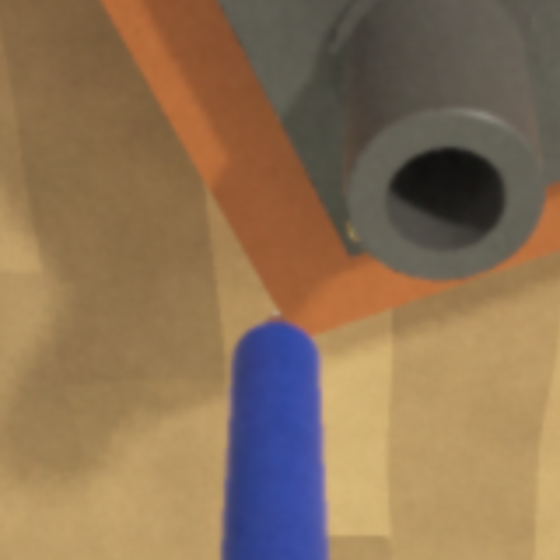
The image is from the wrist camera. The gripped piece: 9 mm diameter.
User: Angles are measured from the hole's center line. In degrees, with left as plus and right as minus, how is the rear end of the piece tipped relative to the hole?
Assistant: -2.3°

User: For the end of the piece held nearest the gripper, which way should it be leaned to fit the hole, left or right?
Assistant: left

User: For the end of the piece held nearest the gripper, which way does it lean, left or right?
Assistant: right

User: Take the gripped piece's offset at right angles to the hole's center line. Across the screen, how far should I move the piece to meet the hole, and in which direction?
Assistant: 19 mm to the right

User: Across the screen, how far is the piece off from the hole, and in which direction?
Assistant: 19 mm to the left

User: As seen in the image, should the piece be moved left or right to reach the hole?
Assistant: Right

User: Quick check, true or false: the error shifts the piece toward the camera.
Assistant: True

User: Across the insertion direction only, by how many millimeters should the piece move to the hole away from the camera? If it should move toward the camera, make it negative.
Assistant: +2 mm

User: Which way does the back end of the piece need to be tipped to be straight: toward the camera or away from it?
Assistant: The back end needs to be tipped away from the camera.

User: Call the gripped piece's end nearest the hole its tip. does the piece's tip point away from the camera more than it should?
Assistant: yes

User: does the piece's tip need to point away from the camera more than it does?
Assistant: no
